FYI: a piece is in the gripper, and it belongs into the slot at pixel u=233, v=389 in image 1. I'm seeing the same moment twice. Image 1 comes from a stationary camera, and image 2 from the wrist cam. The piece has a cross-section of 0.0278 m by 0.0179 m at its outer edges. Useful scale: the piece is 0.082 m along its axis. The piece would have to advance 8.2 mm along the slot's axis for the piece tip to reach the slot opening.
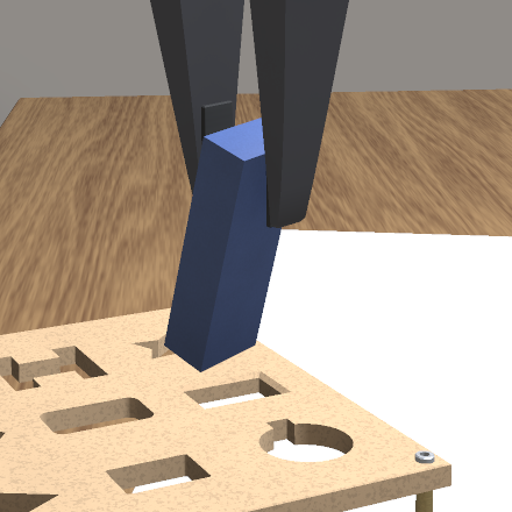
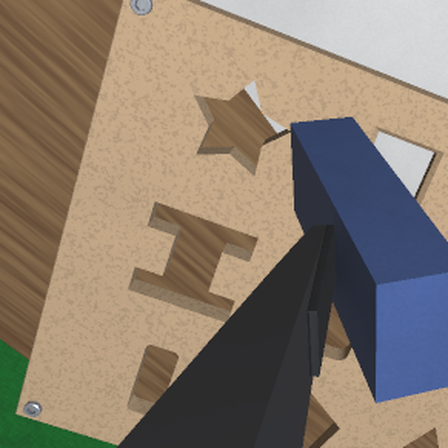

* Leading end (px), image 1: x=210, y=345
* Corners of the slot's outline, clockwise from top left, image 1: x=182, y=387, x=258, y=373, x=285, y=391, x=207, y=406
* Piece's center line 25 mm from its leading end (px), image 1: x=222, y=285
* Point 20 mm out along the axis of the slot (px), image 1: x=233, y=331
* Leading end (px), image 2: x=322, y=164
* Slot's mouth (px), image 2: x=390, y=185
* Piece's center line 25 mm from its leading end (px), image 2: x=344, y=203
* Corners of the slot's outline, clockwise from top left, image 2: x=379, y=133, x=437, y=155, x=401, y=235, x=345, y=214
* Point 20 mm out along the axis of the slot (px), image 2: x=389, y=212
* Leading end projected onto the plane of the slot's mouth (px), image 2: x=325, y=155
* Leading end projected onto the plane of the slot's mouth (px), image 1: x=210, y=368
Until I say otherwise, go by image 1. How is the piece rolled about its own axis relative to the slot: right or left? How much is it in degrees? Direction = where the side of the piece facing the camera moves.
22° right
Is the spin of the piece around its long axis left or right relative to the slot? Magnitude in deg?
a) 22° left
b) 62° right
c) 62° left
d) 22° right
d
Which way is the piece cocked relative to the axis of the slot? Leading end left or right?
Left
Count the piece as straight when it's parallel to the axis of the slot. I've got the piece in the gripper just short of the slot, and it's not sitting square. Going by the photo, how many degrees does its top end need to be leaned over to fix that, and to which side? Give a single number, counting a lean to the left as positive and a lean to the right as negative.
11°
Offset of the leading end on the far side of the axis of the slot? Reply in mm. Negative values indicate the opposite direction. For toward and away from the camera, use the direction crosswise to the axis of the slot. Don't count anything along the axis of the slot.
+20
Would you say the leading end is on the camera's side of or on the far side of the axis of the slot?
Far side
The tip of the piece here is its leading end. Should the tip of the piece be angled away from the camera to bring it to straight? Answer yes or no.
no
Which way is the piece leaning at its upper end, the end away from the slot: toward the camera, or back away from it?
Toward the camera
